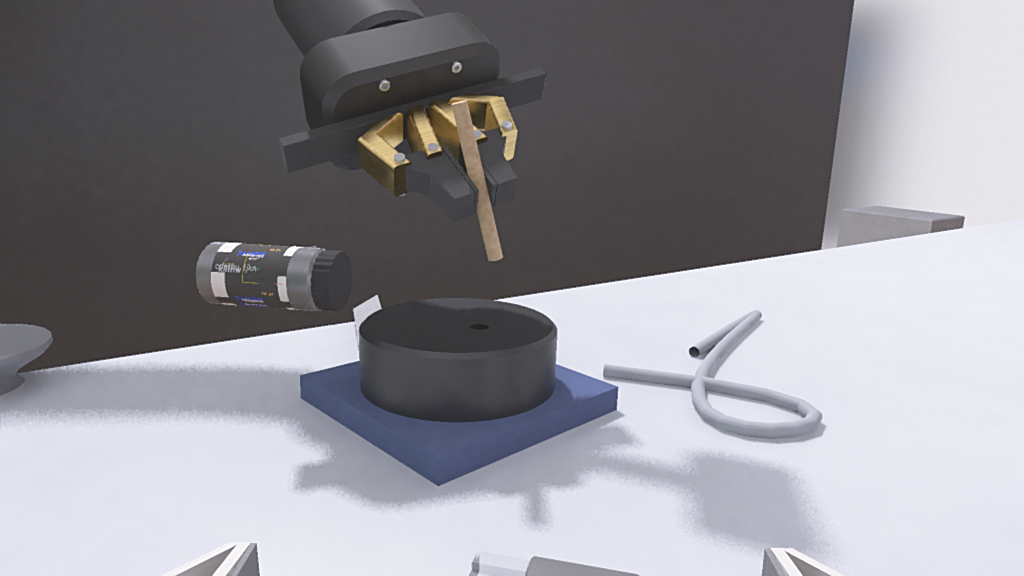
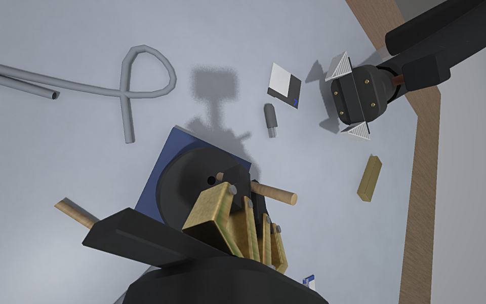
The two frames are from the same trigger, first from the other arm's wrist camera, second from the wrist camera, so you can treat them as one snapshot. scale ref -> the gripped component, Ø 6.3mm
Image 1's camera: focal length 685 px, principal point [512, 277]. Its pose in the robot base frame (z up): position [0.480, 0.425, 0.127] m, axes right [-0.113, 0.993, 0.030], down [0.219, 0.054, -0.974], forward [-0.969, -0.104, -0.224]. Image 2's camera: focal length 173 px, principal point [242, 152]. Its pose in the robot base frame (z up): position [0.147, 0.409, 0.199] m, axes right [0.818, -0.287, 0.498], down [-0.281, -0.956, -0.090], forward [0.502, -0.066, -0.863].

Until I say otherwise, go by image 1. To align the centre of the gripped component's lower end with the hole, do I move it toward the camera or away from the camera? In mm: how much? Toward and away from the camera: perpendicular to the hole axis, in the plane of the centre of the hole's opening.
Toward, 1.3 mm
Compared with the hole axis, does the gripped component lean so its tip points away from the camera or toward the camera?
Away
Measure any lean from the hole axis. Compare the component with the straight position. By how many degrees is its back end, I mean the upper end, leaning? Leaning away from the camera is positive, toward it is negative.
-8°
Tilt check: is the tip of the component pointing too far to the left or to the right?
right
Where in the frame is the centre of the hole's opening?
[479, 326]
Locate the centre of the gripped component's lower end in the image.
[495, 258]
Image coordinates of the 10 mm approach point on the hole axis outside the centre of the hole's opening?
[479, 304]
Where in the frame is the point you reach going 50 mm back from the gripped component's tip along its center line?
[468, 143]
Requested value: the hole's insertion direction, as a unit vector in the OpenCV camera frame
[-0.03, 0.97, 0.22]
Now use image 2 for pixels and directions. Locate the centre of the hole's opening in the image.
[211, 180]
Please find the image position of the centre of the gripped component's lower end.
[219, 176]
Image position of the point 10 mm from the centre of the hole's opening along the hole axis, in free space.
[215, 181]
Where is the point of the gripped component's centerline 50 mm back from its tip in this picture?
[269, 191]
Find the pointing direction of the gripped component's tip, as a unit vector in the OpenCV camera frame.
[-0.68, -0.08, 0.73]
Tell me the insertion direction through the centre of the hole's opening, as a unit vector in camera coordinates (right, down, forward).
[-0.50, 0.09, 0.86]
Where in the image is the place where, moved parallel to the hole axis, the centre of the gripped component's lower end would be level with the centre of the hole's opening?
[207, 175]
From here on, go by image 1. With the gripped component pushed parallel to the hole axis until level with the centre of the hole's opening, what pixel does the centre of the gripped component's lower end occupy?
[493, 326]
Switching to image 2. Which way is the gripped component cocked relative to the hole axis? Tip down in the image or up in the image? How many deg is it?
Up, 7°
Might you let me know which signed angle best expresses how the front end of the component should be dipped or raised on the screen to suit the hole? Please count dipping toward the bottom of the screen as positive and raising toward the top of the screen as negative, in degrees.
+7°
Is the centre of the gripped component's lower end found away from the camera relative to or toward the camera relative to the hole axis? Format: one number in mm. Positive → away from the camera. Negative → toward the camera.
-4.7
